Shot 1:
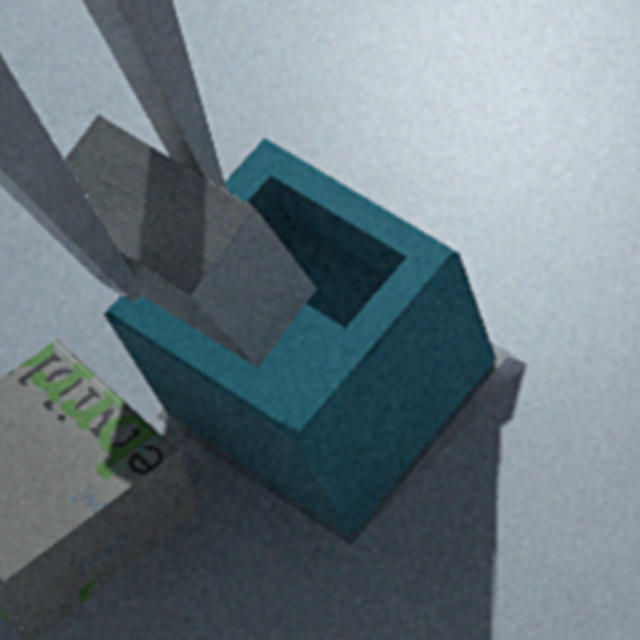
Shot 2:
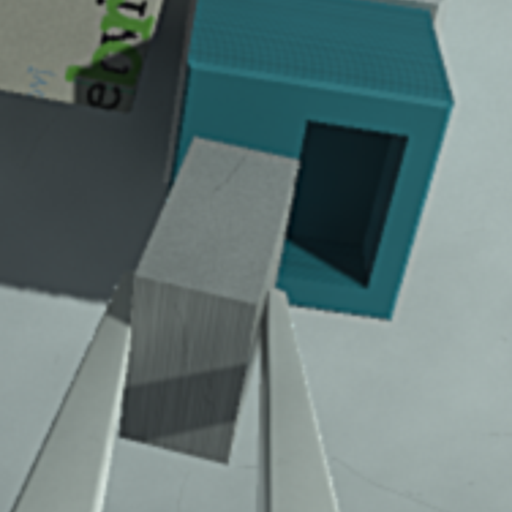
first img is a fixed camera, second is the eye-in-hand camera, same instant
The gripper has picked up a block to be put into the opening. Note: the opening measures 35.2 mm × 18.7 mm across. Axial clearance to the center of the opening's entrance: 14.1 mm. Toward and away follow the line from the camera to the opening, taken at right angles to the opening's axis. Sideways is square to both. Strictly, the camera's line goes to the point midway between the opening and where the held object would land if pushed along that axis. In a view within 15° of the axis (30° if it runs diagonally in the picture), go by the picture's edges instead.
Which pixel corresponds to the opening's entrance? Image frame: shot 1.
[307, 250]
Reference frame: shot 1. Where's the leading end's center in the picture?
[214, 283]
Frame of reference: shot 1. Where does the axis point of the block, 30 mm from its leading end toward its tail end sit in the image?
[158, 219]
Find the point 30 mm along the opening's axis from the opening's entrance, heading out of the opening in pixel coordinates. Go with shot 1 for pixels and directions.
[266, 162]
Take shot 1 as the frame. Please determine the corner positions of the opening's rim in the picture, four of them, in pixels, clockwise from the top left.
[270, 174], [407, 256], [345, 328], [208, 243]
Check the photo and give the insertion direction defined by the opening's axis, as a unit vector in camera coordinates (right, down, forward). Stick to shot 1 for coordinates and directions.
[0.10, 0.47, 0.88]
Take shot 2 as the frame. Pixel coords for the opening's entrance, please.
[338, 208]
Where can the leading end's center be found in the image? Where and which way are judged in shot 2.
[233, 228]
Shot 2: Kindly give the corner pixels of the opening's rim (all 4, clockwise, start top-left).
[307, 120], [409, 135], [367, 289], [273, 275]
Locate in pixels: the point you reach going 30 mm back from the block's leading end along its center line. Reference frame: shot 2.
[194, 342]
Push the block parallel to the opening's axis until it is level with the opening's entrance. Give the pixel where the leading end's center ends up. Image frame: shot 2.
[236, 186]
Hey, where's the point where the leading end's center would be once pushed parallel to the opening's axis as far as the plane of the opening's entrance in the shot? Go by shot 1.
[235, 321]
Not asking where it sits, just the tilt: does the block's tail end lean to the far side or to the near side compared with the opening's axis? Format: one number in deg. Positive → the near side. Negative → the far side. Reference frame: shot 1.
8
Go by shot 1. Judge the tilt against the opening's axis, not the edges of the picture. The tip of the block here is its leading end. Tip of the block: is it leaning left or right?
Right.
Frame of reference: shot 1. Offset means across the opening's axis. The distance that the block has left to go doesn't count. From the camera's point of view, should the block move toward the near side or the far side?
Toward the far side.
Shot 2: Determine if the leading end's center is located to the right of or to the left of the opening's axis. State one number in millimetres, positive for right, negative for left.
-19
